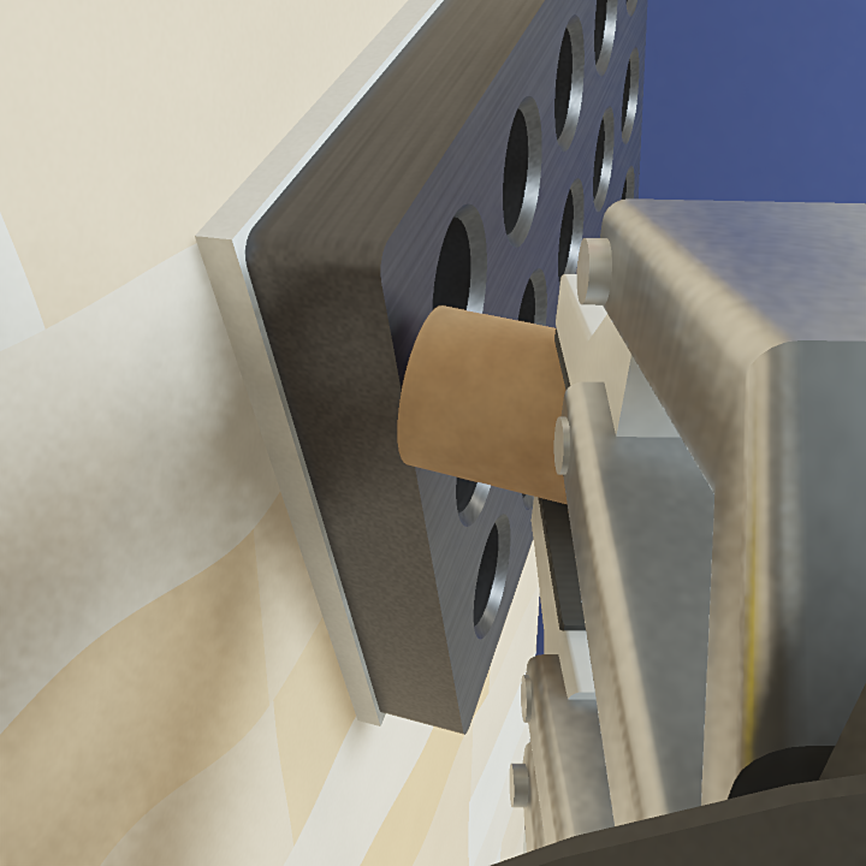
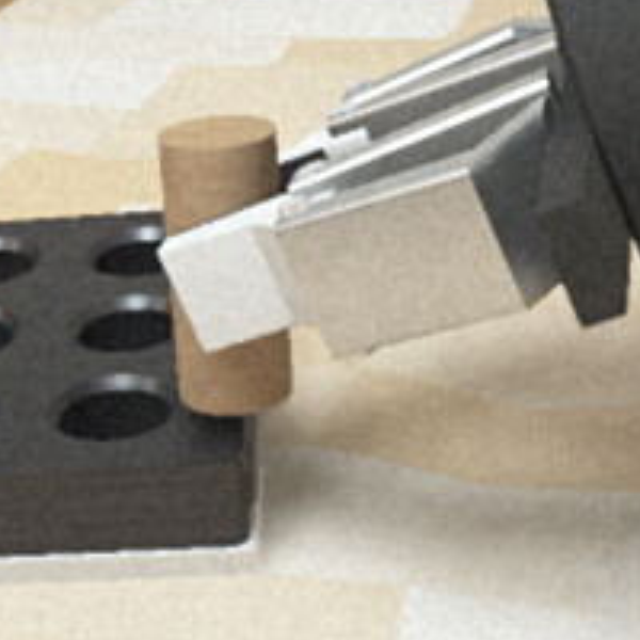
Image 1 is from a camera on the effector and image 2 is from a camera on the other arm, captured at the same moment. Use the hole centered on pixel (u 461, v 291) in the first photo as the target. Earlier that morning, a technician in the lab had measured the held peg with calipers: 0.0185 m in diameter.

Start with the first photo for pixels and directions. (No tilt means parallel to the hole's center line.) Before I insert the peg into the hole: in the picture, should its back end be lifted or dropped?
Lifted
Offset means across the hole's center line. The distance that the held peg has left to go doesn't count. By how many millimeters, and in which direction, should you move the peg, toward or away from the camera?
17.2 mm away from the camera
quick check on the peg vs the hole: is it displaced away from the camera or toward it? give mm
toward the camera, 17.2 mm
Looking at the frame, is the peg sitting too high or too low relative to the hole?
Too low
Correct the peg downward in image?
No
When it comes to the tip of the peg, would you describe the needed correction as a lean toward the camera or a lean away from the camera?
Away
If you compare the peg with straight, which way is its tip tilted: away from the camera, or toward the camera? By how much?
Toward the camera, 3 degrees
